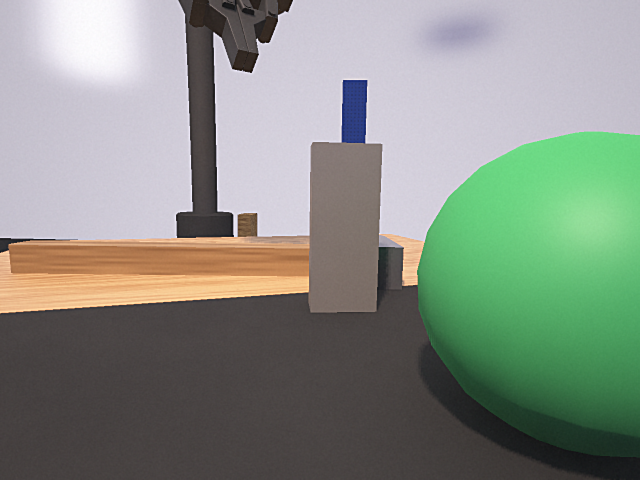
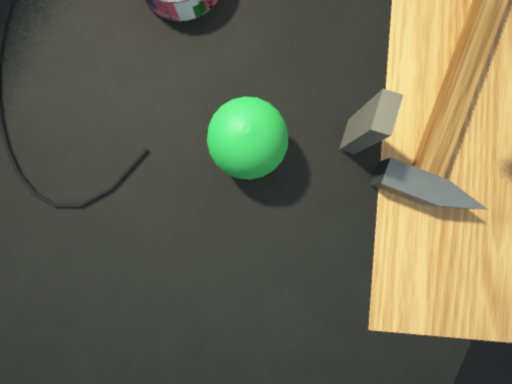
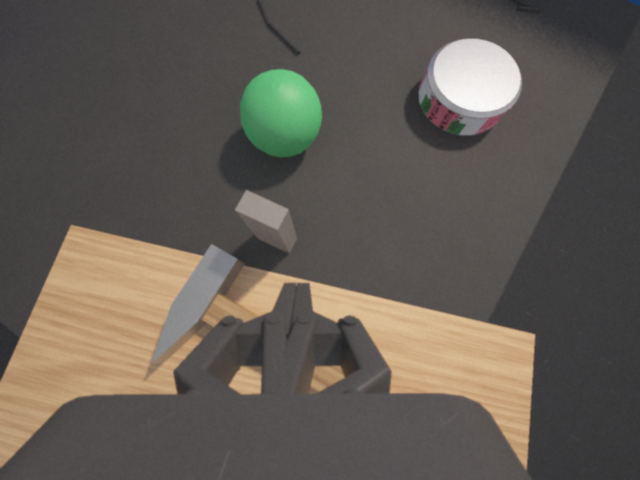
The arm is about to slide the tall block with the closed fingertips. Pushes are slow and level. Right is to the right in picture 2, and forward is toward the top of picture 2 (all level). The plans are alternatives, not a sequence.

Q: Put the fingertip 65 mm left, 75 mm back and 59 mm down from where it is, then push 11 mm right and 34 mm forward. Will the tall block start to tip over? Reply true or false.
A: true

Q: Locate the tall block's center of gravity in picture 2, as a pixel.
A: [366, 126]

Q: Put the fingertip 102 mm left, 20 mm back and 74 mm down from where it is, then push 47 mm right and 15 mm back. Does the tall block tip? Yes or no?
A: Yes

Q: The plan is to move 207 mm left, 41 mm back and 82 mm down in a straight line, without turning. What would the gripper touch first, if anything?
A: The ball

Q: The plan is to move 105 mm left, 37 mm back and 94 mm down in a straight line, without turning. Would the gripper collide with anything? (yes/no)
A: yes
